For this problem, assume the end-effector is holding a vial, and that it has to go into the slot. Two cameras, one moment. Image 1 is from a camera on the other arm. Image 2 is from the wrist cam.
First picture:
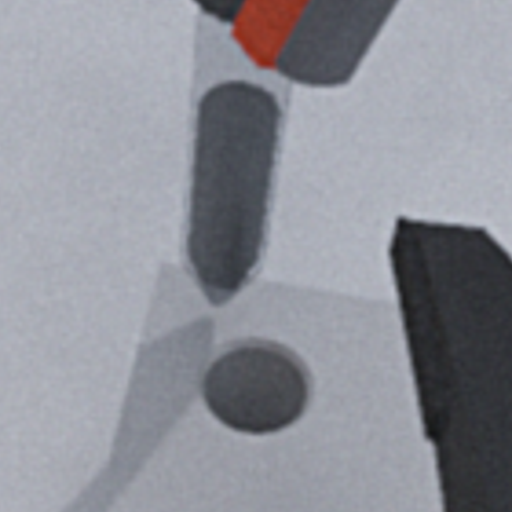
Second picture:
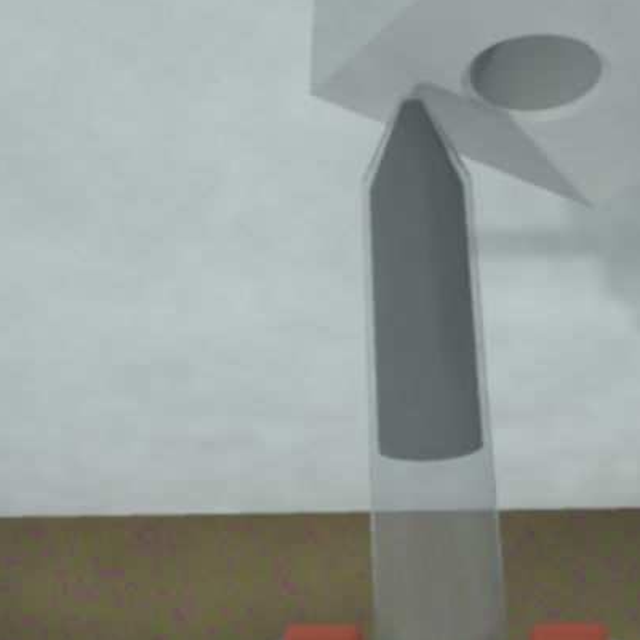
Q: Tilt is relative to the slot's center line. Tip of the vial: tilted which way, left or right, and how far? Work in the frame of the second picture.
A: 2.8° to the left

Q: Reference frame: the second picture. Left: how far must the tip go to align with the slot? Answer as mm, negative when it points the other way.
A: -15

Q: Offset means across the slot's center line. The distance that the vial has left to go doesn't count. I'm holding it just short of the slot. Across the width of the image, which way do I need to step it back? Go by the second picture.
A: To the right.

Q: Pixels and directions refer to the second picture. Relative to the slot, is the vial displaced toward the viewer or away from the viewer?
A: Toward the viewer

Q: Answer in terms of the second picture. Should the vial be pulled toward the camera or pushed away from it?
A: pushed
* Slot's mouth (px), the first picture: (255, 385)
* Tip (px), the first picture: (217, 298)
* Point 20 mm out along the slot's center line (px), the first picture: (264, 306)
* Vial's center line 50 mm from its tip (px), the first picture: (243, 74)
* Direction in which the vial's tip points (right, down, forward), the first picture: [-0.04, 0.49, 0.87]
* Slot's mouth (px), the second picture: (535, 81)
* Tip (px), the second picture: (411, 99)
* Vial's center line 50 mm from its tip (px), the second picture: (434, 513)
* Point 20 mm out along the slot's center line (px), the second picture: (542, 227)
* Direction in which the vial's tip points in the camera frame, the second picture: [-0.05, -0.93, 0.37]
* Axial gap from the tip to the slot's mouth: 3 mm
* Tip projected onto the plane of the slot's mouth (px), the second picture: (411, 76)
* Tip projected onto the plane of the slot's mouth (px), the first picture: (216, 311)

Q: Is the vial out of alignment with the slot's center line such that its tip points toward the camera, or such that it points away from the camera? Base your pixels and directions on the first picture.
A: Away

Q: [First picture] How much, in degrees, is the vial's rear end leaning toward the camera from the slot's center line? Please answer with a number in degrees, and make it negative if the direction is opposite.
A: 2.4

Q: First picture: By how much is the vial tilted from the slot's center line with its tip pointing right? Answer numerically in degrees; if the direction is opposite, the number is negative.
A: -1.5

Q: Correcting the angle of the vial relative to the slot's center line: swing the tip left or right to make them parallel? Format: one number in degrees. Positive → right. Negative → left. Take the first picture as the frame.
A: 1.5
